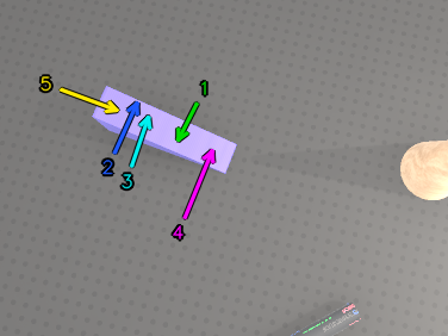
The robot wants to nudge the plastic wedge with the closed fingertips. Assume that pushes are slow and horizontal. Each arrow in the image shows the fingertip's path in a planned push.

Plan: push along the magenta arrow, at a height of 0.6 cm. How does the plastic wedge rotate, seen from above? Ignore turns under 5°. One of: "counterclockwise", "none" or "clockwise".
counterclockwise
